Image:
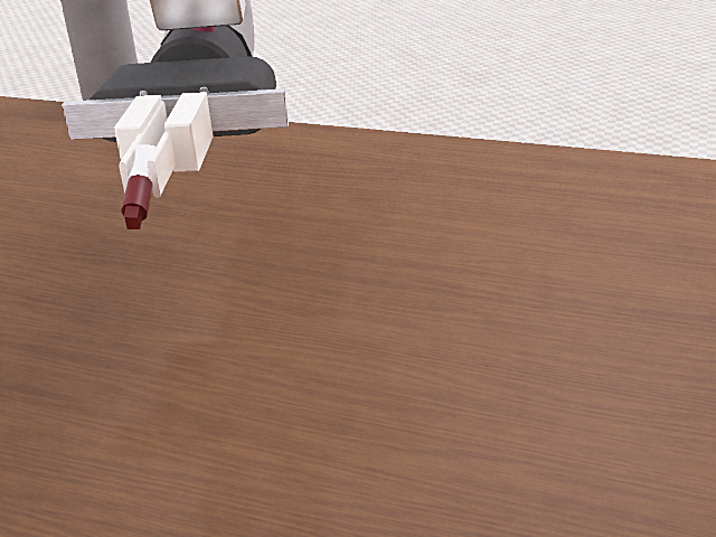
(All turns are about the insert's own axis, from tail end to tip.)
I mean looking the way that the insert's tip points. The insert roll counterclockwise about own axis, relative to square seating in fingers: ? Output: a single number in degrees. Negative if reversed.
6.4

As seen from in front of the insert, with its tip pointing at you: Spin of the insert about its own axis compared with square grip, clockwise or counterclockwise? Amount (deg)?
6.4° clockwise
